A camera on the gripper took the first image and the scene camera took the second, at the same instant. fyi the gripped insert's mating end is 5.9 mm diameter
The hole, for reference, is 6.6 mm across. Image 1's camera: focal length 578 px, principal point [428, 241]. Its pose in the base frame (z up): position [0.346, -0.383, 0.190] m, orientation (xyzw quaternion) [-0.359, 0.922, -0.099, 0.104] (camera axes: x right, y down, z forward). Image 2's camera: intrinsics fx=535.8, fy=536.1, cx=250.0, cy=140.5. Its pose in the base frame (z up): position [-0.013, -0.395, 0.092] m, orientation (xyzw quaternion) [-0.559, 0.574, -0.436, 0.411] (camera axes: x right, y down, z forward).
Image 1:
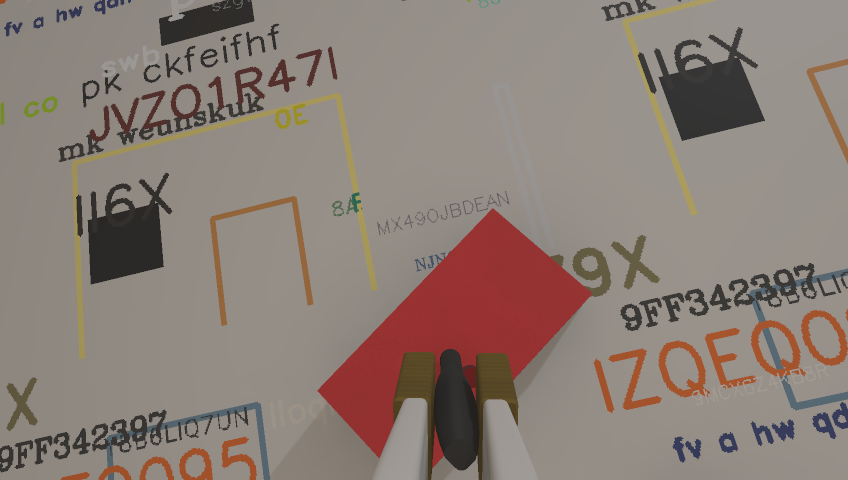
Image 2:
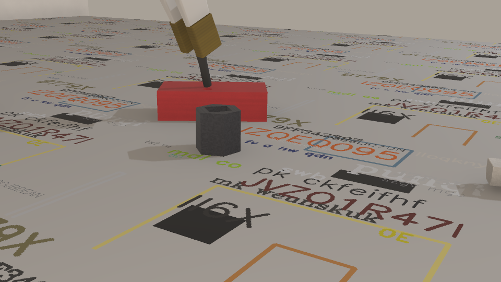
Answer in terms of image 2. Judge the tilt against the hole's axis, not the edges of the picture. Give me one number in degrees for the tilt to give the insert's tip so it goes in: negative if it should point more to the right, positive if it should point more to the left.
+10°

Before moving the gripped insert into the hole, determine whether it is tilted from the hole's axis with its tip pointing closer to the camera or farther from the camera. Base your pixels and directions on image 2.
farther

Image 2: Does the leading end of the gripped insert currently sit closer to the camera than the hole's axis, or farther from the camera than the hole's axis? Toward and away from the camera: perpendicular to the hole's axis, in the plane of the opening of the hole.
farther

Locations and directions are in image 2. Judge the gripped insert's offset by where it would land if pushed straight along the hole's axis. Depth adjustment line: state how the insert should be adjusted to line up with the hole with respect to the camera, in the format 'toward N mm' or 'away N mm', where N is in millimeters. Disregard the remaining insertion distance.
toward 7 mm

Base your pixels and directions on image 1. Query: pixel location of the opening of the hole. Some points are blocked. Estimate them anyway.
[470, 376]

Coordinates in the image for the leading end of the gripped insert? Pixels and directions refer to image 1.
[450, 358]

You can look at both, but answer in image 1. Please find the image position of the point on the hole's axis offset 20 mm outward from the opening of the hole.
[465, 374]

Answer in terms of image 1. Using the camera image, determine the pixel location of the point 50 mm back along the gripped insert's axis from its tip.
[457, 427]

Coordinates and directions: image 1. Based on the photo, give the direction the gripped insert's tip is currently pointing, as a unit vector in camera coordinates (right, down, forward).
[0.01, -0.07, 1.00]

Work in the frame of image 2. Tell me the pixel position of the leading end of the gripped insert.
[207, 85]

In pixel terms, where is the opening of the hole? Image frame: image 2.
[207, 89]

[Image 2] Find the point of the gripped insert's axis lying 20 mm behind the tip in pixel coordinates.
[202, 60]

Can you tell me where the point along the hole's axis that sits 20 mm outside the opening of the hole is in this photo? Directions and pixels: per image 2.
[207, 60]

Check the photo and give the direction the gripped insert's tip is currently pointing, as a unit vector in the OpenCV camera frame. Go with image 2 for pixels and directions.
[0.14, 0.82, 0.56]

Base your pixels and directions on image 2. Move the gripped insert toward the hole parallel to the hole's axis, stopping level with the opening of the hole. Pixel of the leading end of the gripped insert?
[207, 87]

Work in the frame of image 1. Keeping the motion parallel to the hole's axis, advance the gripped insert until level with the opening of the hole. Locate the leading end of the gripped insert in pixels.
[450, 359]

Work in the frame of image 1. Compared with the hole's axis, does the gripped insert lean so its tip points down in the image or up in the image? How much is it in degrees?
up, 19°

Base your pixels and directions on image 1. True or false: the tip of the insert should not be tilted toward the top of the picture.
True
